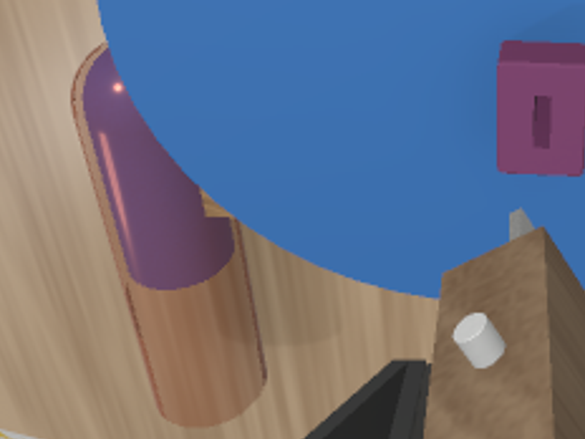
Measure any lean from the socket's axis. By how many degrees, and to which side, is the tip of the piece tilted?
3° to the left
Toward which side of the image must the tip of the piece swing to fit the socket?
Right
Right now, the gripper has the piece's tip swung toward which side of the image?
Left
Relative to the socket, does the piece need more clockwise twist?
Yes.
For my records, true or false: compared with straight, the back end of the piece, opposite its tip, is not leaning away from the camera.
True
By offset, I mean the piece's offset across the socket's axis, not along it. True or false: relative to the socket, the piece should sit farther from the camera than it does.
True
